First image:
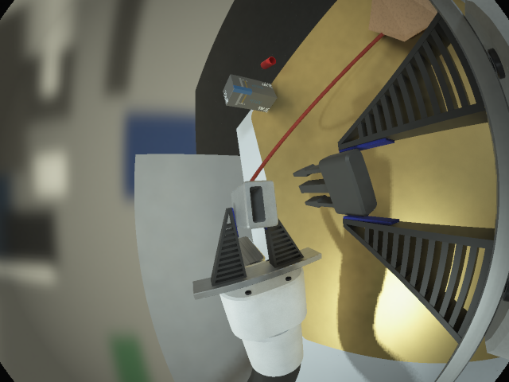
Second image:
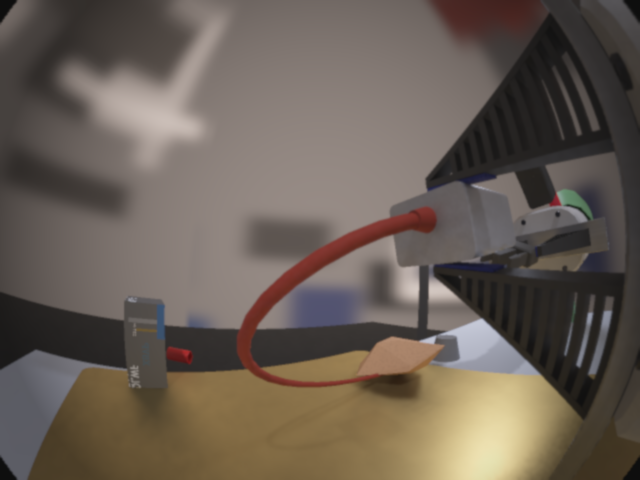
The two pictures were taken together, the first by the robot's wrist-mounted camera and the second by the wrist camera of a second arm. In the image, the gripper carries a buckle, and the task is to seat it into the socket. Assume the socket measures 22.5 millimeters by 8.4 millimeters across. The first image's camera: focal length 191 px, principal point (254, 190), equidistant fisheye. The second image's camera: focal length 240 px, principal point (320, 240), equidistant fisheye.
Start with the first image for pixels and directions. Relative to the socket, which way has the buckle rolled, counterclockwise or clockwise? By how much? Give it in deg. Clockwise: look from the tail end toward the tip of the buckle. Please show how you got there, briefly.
Across its tip, its midline runs from (297, 170) to (310, 202)
Matched to the socket, that would run from (303, 169) to (305, 204)
So it's rolled about 22° counterclockwise
So: counterclockwise, 22°
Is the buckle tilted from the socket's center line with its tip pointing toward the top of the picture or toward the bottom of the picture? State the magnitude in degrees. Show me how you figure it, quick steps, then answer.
Tip at (304, 186)
30 mm back along its center line: (342, 184)
If it were straight, that would be at (341, 174)
The difference has a component of 9.5 px toward the bottom of the picture
At about 2.4 px/mm, that's 9.5 / 2.4 = 4.0 mm
Its tail end leans asin(4.0 / 30) = 8° that way, so its tip points toward the top of the picture
So: up, 8°
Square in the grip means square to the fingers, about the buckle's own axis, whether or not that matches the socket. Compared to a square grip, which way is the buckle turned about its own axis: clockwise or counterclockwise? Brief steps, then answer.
Across its tip, its midline runs from (297, 170) to (310, 202)
Square in the fingers, that would run from (303, 169) to (305, 204)
So it's rolled about 22° counterclockwise
So: counterclockwise
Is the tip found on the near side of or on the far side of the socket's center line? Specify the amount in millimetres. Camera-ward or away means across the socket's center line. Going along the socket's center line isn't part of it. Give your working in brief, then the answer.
The first image: tip at (304, 186), socket at (257, 204)
The second image: tip at (495, 260), socket at (480, 219)
Let g be the gap along the axis, d the offset away from the first image's camera, and s the offset downward in the first image
s ≈ -2.0 mm
In the first image it looks 27.2 mm out along the axis: 0.33 g + 0.94 d + 0.03 s = 27.2
In the second image it looks 8.4 mm out along the axis: 0.41 g + 0.02 d + 0.91 s = 8.4
Solving: g = 23.9 mm, d = 20.6 mm
So: far side, 20.6 mm
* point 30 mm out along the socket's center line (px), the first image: (277, 198)
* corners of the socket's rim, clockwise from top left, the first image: (249, 186), (261, 186), (265, 221), (253, 223)
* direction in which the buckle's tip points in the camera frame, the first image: [-0.31, 0.01, 0.95]
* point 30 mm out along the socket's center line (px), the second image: (502, 219)
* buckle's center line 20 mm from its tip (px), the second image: (510, 255)
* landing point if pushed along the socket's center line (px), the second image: (476, 267)
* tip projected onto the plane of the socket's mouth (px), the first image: (284, 192)
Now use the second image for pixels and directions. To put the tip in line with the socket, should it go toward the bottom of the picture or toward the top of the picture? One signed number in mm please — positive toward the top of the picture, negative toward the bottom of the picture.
19.7
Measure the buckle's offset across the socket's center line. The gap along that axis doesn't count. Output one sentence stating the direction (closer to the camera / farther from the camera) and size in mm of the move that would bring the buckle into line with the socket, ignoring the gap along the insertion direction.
Move it 6.1 mm closer to the camera.
